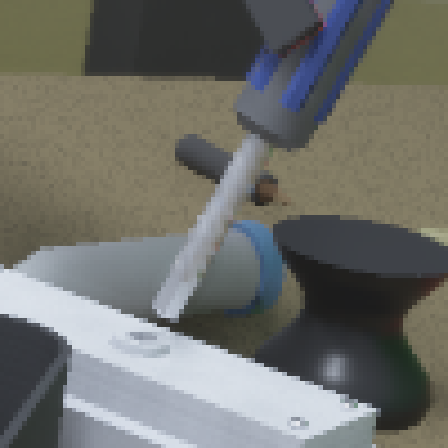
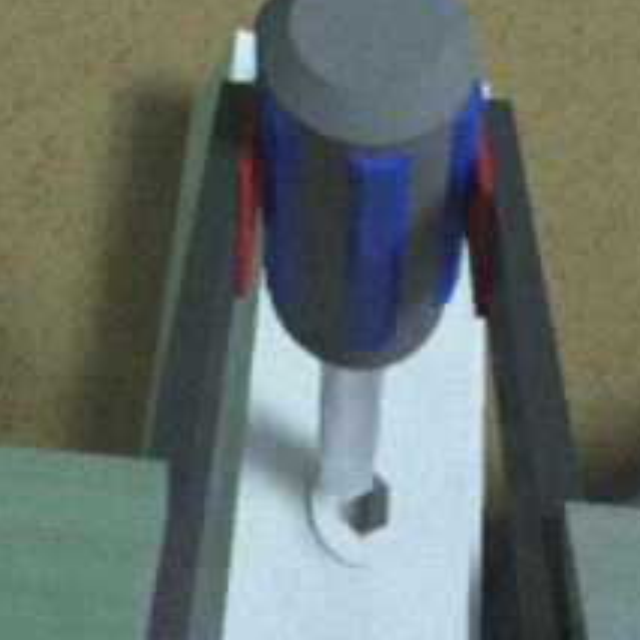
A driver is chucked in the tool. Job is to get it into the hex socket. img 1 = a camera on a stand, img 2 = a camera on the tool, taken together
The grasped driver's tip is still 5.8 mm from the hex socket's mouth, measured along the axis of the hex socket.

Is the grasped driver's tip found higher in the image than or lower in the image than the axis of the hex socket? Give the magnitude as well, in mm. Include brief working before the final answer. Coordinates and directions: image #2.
Tip at (347, 470), hex socket at (362, 500)
Gap along the axis ≈ 5.8 mm
Pushed straight in, it lands at (335, 474)
Its miss has a component of 32.4 px toward the top of the picture
Scale that way ≈ 8.83 px/mm
Offset = 32.4 / 8.83 = 3.7 mm
So: higher, 3.7 mm
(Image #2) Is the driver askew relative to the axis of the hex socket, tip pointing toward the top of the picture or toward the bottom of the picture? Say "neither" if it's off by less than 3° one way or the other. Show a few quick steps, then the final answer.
Tip at (347, 470)
50 mm back along its center line: (355, 287)
If it were straight, that would be at (483, 428)
The difference has a component of 169.5 px toward the top of the picture
At about 10.63 px/mm, that's 169.5 / 10.63 = 15.9 mm
Its tail end leans asin(15.9 / 50) = 19° that way, so its tip points toward the bottom of the picture
So: down
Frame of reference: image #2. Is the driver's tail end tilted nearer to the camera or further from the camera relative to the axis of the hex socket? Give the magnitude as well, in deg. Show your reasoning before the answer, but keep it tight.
Tip at (347, 470)
50 mm back along its center line: (355, 287)
If it were straight, that would be at (483, 428)
The difference has a component of 75.0 px nearer to the camera
At about 8.54 px/mm, that's 75.0 / 8.54 = 8.8 mm
Its tail end leans asin(8.8 / 50) = 10° that way, so its tip points further from the camera
So: nearer, 10°
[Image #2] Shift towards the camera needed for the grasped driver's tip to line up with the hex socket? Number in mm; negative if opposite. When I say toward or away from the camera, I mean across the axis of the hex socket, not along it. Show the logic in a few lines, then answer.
Image #2: tip at (347, 470), hex socket at (362, 500)
Image #1: tip at (163, 313), hex socket at (142, 336)
Let g be the gap along the axis, d the offset away from image #2's camera, and s the offset downward in image #2
s ≈ -3.7 mm
In image #2 it looks -1.2 mm out along the axis: 0.31 g + 0.95 d + 0.02 s = -1.2
In image #1 it looks 6.2 mm out along the axis: 0.95 g - 0.32 d + 0.07 s = 6.2
Solving: g = 5.8 mm, d = -3.1 mm
So: -3.1
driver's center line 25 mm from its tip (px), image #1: (213, 226)
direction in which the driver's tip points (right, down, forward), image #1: [-0.50, 0.85, 0.16]
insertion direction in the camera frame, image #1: [-0.16, 0.94, 0.30]
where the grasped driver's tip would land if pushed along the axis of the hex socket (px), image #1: (159, 335)
